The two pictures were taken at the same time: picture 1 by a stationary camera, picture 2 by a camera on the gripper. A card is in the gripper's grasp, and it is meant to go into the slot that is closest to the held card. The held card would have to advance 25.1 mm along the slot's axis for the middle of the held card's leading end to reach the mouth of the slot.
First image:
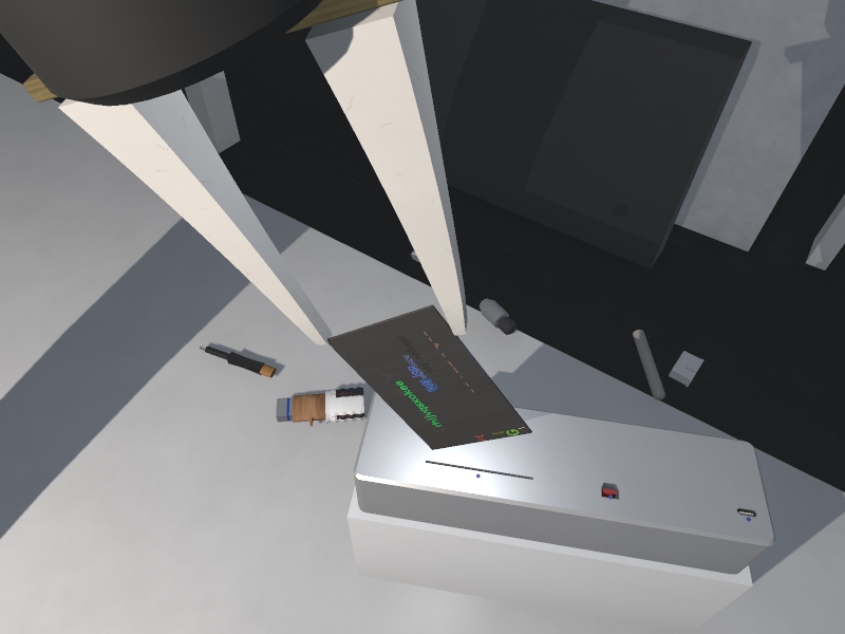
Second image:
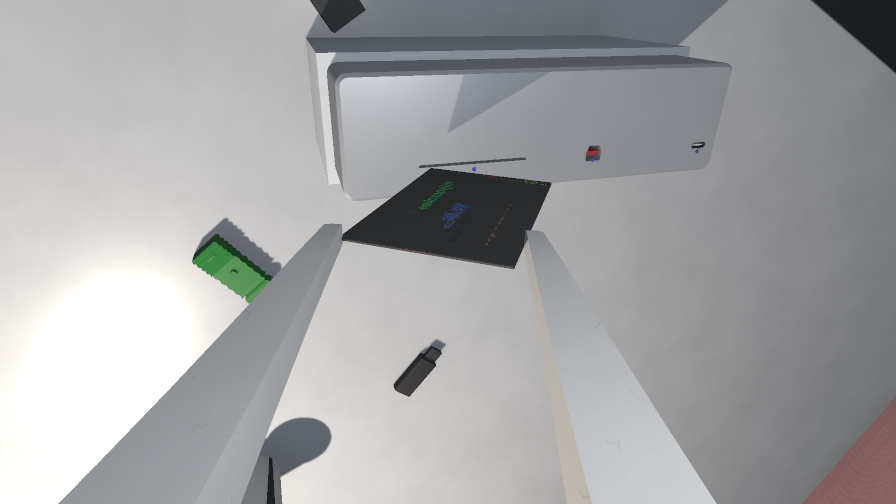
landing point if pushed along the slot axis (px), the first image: (475, 466)
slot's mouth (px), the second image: (474, 162)
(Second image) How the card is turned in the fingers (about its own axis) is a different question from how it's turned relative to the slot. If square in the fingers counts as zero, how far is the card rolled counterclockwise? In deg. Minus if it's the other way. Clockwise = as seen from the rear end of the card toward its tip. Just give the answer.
-1
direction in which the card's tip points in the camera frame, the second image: [0.30, -0.39, 0.87]
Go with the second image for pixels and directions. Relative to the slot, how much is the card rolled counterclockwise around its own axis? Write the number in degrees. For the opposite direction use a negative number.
-1
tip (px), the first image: (480, 441)
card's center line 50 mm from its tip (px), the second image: (457, 212)
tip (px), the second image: (489, 175)
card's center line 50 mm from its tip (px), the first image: (424, 378)
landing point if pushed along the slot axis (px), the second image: (470, 159)
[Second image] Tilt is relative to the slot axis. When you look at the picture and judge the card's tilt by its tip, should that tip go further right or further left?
The tip should go further left.
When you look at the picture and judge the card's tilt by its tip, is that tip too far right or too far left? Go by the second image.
The tip is too far right.
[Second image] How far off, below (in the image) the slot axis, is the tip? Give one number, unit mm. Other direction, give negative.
-2
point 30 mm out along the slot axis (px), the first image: (484, 439)
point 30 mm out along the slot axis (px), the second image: (497, 182)
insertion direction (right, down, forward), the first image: [-0.02, 0.66, 0.75]
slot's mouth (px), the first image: (478, 469)
